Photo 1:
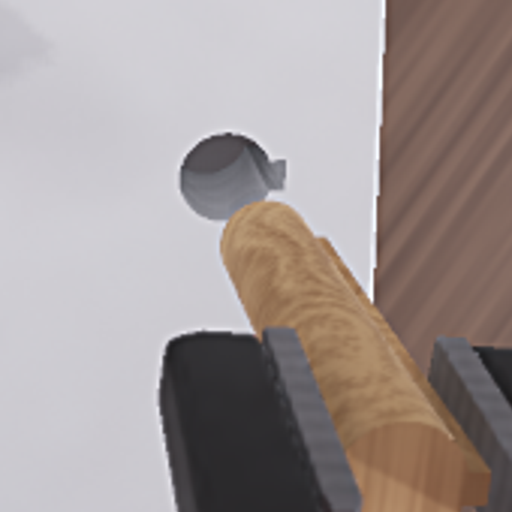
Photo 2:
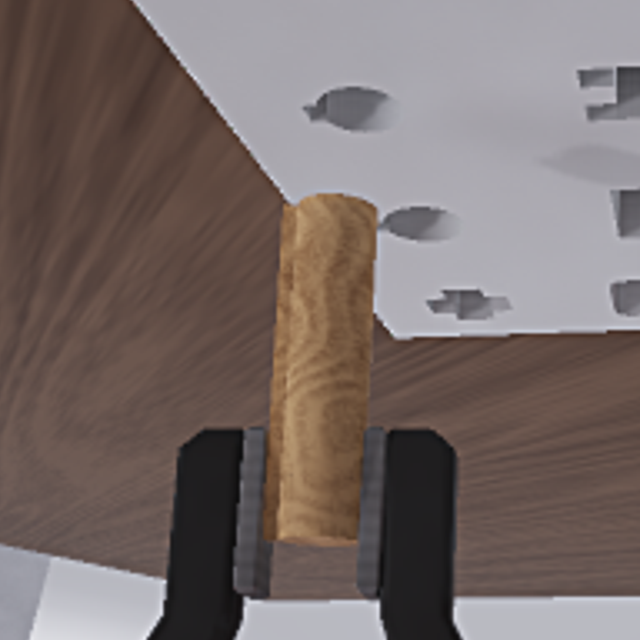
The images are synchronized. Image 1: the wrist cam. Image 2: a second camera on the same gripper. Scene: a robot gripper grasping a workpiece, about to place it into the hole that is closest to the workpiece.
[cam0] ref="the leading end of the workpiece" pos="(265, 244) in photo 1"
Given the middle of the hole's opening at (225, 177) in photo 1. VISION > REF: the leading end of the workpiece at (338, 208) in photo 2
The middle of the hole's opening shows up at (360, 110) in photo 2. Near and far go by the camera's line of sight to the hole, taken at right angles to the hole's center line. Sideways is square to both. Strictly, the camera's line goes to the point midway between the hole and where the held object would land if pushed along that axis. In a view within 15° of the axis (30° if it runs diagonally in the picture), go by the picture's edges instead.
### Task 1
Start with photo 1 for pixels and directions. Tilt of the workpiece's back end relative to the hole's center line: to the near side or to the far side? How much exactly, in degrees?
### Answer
2.7° to the near side

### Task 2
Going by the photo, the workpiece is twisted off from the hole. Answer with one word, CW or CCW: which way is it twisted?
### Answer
CW

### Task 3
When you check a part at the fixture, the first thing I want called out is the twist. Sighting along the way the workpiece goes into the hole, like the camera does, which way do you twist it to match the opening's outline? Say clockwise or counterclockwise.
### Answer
counterclockwise

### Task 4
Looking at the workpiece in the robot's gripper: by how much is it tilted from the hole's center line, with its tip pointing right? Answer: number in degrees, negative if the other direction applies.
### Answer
-2.2

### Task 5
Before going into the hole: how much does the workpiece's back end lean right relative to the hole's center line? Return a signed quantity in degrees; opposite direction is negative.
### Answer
2.2

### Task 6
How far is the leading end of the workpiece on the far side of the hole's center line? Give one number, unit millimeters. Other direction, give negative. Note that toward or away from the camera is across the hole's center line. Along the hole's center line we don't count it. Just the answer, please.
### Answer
1.7

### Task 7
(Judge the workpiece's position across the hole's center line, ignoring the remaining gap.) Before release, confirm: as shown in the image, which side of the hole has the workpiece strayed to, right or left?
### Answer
Right
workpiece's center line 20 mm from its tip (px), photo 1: (332, 364)
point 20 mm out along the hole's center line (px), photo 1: (271, 281)
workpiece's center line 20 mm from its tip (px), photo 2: (327, 404)
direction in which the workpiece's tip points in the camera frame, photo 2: [0.02, -0.99, 0.17]
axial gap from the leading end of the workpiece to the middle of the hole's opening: 11.4 mm
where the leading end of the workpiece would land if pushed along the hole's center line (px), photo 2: (344, 105)
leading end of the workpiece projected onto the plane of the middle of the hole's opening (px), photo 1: (239, 189)

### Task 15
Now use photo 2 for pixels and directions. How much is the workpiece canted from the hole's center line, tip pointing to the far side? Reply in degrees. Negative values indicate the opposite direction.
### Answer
-3.5

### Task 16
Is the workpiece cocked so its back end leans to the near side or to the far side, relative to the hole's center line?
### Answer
far side
